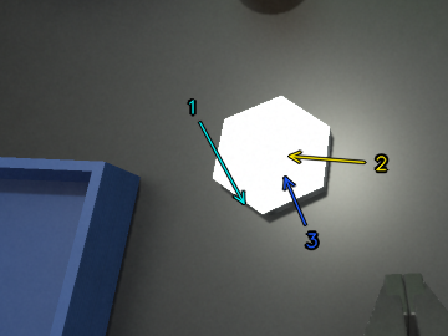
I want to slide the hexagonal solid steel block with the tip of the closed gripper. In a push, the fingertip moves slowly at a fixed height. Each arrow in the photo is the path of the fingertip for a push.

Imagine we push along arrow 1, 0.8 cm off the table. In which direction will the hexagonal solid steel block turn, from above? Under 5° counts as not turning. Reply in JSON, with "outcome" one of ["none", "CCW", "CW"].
{"outcome": "CCW"}
